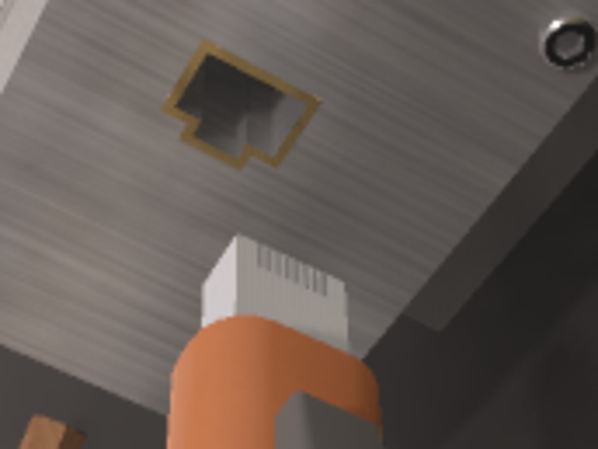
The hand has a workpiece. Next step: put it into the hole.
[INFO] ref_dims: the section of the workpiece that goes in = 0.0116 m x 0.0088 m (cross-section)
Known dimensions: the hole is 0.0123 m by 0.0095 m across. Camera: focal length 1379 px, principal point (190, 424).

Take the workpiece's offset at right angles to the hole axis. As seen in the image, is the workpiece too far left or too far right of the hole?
Too far right

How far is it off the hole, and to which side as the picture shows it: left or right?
3.4 mm to the right

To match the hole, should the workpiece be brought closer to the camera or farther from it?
Closer
